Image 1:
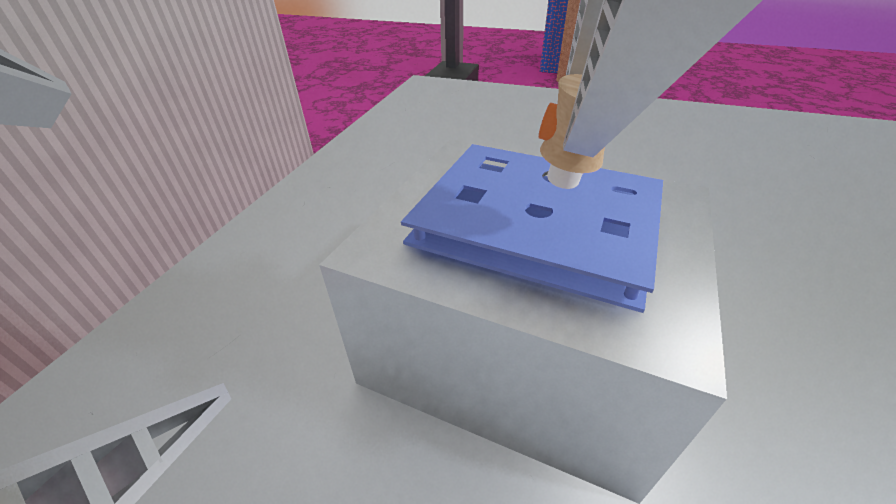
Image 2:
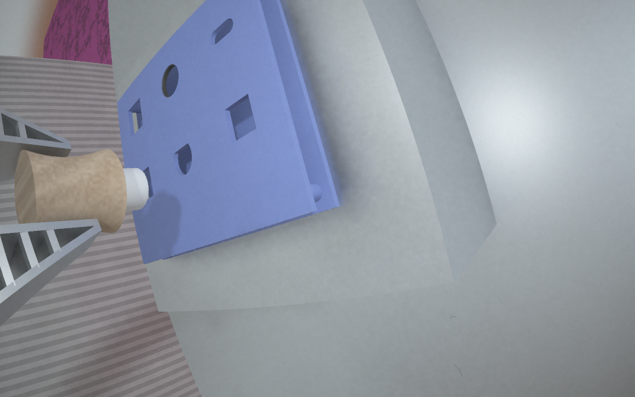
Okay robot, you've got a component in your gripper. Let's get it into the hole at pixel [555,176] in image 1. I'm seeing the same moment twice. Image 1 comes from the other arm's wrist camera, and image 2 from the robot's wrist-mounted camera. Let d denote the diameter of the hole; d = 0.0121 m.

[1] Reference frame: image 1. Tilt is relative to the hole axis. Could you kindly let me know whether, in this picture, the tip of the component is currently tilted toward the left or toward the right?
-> The tip is tilted toward the left.
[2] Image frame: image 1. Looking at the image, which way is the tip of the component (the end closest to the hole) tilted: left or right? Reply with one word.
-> left
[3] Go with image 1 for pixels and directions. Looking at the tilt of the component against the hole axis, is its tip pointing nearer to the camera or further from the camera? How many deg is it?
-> Further, 2.9°
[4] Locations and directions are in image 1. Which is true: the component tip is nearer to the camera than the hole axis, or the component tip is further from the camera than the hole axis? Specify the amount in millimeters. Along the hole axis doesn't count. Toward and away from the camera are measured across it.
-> Nearer, 45 mm
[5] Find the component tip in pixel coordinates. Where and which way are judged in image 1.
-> (562, 179)
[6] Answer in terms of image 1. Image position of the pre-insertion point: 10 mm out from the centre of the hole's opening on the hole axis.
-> (558, 158)
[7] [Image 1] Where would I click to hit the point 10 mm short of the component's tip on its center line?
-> (570, 156)
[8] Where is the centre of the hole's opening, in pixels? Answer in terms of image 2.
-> (169, 80)
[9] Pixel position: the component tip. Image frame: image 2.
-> (137, 188)
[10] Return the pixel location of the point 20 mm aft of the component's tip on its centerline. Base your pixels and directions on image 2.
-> (75, 194)
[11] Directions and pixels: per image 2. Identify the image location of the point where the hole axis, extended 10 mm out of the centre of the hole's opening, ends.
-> (146, 77)
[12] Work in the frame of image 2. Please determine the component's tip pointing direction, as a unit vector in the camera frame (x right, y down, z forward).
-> [0.47, -0.08, 0.88]
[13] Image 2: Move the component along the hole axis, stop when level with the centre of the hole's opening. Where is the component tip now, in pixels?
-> (203, 183)
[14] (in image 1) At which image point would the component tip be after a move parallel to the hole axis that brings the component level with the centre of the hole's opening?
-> (553, 230)
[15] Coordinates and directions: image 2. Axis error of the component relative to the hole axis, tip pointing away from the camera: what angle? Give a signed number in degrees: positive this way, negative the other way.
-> +7.6
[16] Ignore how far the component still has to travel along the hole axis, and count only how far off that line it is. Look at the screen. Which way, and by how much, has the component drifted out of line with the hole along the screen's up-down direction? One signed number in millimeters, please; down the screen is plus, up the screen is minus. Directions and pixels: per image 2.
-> +35 mm
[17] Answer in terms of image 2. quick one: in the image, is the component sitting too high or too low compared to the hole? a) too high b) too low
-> b
